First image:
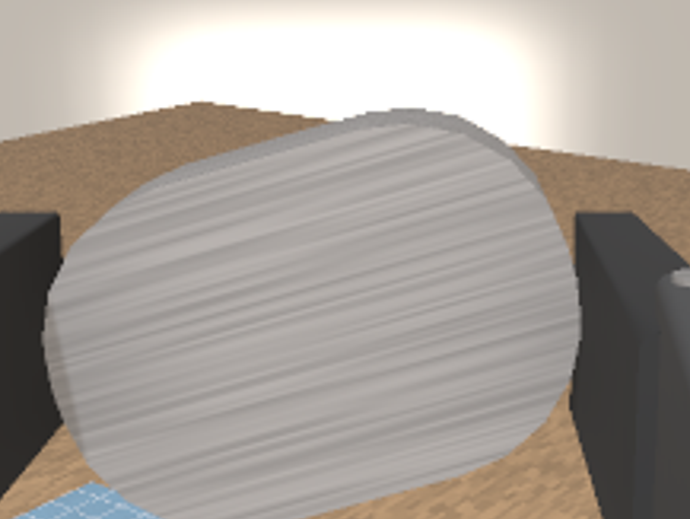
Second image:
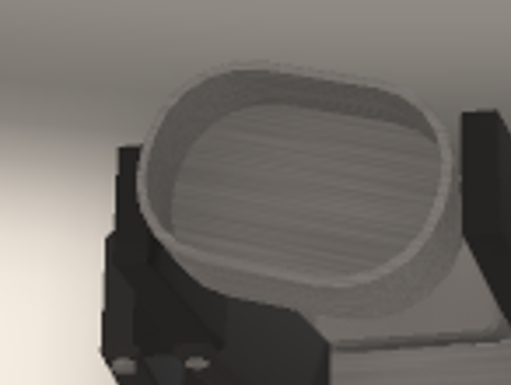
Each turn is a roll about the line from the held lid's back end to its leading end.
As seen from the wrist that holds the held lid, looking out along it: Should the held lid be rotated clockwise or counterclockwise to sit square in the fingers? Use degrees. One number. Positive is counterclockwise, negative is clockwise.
-16.0

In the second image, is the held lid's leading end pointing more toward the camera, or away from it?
Toward
